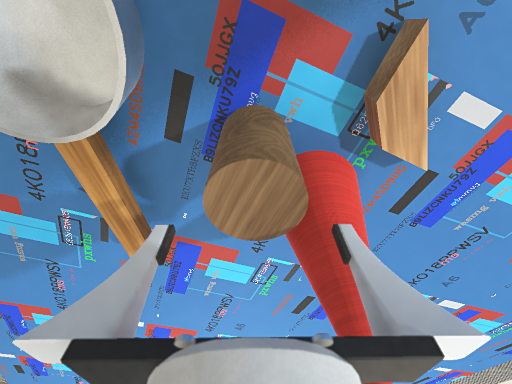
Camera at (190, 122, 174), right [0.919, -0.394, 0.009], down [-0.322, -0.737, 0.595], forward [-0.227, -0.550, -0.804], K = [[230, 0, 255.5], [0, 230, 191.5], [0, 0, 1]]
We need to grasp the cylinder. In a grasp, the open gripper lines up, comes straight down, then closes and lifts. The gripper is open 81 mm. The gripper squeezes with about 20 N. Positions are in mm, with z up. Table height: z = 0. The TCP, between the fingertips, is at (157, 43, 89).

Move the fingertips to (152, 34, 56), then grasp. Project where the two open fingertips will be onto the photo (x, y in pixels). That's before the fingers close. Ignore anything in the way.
(190, 203) and (313, 202)

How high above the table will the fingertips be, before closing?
56 mm

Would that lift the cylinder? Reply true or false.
false

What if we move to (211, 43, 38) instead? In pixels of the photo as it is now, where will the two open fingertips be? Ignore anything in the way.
(268, 146) and (394, 146)

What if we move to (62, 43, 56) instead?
(78, 231) and (190, 231)
